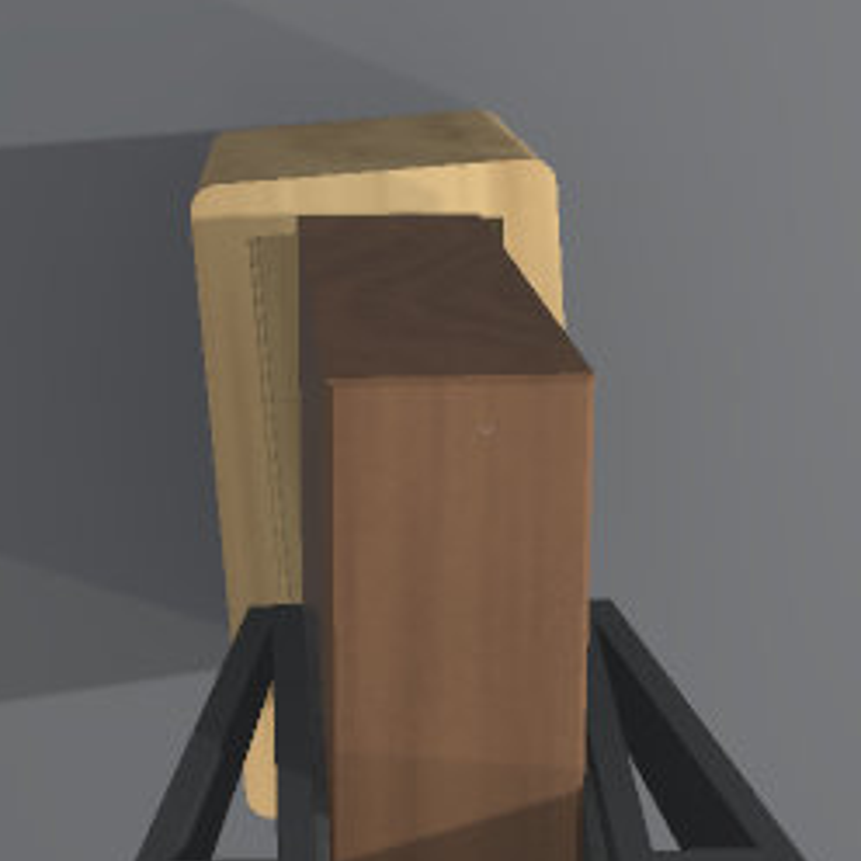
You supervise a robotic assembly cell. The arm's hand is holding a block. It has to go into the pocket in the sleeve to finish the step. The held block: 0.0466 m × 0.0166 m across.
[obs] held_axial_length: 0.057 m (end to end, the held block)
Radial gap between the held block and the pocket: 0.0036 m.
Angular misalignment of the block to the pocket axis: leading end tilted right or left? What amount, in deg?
1.1° left
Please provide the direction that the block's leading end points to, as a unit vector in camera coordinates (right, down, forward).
[-0.02, -0.23, 0.97]
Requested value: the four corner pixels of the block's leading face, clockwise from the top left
[302, 220], [473, 217], [467, 679], [307, 682]
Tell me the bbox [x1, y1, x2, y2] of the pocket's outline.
[248, 216, 534, 768]
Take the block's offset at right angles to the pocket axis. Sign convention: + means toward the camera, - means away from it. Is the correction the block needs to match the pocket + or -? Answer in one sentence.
The correction is -.
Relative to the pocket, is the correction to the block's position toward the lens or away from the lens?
Away from the lens
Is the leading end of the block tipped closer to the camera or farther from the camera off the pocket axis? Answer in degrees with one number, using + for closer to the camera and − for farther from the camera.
+1.3
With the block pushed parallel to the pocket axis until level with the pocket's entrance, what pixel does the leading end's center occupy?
[386, 449]
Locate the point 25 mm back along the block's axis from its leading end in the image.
[411, 551]
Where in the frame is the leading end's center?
[387, 456]
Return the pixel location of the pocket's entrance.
[395, 501]
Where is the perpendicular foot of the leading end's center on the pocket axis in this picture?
[397, 509]
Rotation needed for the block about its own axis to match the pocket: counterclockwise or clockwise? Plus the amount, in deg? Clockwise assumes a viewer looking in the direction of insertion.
4.0° counterclockwise
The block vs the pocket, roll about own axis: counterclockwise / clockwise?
Clockwise
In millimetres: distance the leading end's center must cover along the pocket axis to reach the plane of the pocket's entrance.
2 mm
